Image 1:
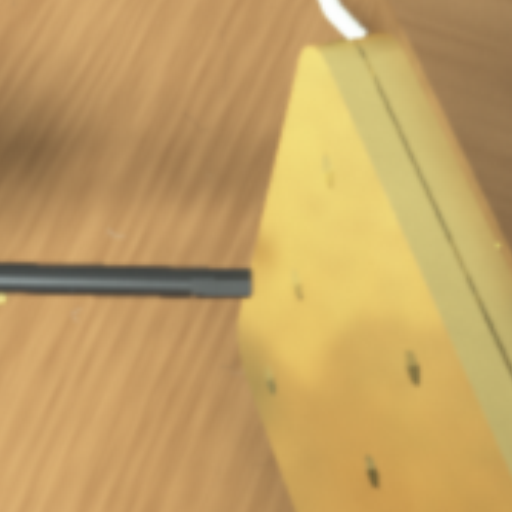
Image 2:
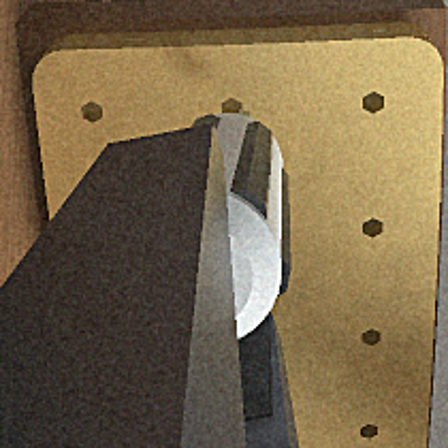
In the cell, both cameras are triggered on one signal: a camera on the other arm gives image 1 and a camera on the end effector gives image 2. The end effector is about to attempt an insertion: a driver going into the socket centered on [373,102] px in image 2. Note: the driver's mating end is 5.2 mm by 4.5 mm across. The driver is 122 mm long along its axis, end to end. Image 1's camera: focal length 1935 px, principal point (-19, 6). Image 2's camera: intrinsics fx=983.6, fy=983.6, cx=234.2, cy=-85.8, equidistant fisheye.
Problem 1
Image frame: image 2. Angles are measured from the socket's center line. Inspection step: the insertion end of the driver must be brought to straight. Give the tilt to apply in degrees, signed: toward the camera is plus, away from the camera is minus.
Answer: 15°
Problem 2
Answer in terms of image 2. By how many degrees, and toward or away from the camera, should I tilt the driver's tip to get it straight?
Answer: 15 degrees, toward the camera.
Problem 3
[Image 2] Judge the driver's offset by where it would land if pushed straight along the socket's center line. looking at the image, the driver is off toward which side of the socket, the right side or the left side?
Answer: the left side
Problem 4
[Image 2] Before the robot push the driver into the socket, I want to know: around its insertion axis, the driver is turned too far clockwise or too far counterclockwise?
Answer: Too far counterclockwise
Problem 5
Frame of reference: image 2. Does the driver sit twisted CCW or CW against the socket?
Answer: It sits twisted 11° CCW.
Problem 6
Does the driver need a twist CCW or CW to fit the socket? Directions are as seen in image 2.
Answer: It needs an 11° twist CW.
